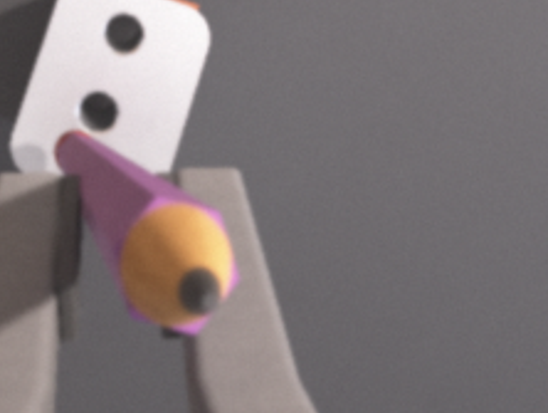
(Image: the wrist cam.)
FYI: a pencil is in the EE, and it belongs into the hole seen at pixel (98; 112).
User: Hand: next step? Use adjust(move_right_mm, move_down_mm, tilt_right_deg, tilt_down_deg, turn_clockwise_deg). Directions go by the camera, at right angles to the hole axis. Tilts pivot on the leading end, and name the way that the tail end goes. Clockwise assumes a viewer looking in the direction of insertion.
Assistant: adjust(5.1, -5.9, -6, 8, 0)
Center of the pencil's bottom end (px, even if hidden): (74, 151)
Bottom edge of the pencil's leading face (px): (74, 168)
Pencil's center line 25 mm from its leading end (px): (81, 158)
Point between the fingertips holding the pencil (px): (118, 199)
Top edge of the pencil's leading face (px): (74, 133)
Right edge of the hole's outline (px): (117, 112)
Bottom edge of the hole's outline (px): (98, 133)
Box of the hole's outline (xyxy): [78, 92, 117, 132]
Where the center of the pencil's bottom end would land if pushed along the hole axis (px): (77, 137)
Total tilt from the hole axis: 9.7°
